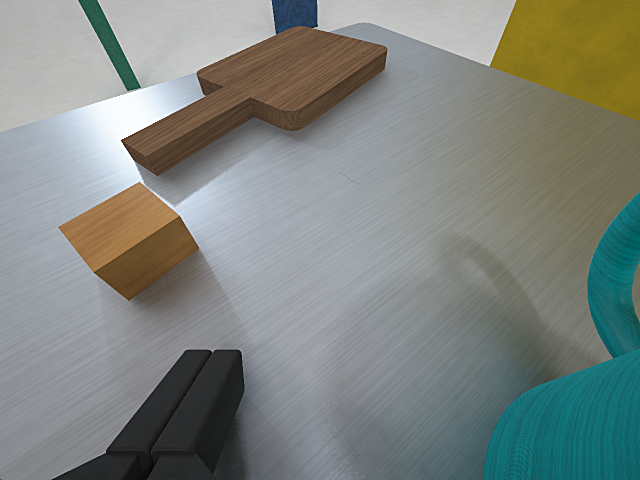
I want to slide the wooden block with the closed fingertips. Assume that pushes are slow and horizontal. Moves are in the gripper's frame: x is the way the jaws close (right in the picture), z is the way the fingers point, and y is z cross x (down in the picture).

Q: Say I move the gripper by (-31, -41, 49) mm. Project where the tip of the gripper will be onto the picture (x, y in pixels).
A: (180, 226)

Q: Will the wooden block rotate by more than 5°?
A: Yes.
